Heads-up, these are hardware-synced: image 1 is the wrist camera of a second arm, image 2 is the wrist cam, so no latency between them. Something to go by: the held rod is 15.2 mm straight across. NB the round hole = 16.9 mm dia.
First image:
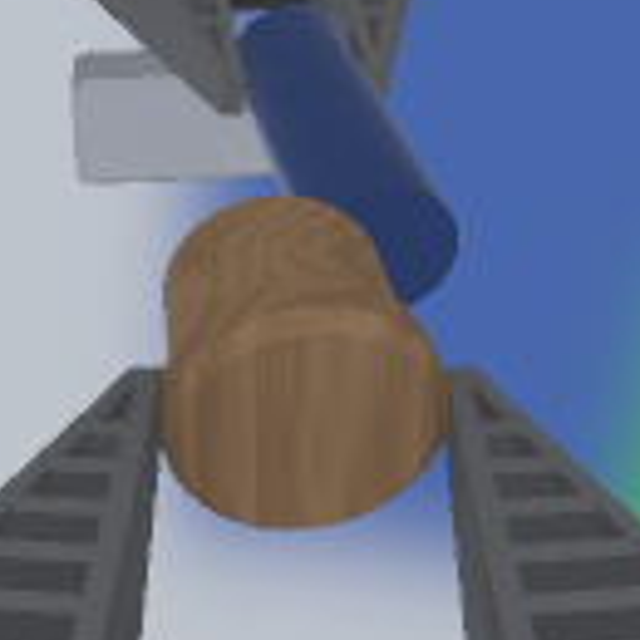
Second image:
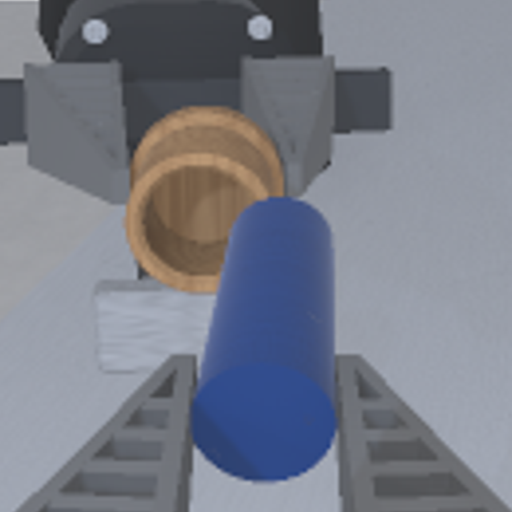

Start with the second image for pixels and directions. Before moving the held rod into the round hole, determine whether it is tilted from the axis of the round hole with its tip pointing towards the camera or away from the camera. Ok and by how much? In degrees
Towards, 2°
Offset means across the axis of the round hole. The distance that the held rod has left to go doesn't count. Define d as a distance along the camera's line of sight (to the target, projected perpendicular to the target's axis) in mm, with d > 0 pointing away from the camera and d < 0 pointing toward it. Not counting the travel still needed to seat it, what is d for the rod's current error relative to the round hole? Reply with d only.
2
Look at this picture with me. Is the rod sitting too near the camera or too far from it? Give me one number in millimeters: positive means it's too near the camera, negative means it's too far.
-2 mm
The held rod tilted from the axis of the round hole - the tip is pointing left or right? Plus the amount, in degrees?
Right, 3°
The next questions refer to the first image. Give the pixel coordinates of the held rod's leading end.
(387, 252)
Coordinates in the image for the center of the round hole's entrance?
(272, 288)
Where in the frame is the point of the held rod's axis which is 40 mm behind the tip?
(302, 84)
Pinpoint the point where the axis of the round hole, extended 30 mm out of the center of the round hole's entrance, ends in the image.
(239, 154)
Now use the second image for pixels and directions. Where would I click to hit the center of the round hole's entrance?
(200, 225)
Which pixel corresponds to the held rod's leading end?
(281, 244)
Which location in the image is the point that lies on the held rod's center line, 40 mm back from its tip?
(266, 385)
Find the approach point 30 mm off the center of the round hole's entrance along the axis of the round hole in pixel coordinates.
(187, 313)
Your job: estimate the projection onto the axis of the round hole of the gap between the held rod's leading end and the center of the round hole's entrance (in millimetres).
1 mm
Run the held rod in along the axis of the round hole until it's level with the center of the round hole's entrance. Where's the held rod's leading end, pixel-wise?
(281, 243)
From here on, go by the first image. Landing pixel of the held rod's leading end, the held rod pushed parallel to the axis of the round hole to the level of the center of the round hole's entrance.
(388, 256)
